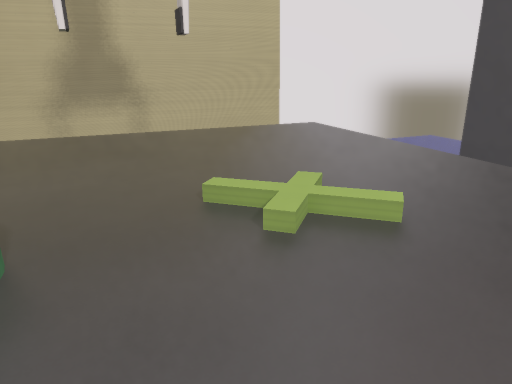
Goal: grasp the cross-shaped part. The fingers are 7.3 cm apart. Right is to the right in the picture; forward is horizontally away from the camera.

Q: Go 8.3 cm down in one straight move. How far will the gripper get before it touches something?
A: All the way
